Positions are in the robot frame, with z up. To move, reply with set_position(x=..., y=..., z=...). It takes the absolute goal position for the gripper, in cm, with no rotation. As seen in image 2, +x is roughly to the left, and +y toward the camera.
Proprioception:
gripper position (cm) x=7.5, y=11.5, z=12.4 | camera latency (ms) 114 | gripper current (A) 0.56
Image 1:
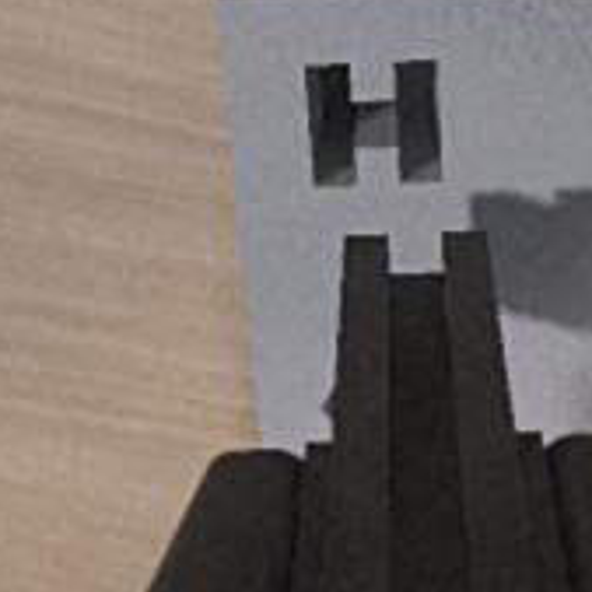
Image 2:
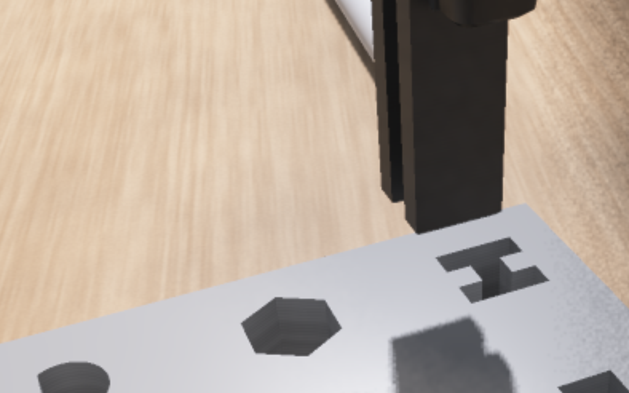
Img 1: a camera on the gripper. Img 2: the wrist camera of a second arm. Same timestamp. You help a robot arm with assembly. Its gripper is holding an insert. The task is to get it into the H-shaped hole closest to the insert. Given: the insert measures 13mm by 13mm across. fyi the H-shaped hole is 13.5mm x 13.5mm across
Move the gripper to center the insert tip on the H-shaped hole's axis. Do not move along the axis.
set_position(x=6.6, y=10.9, z=12.4)
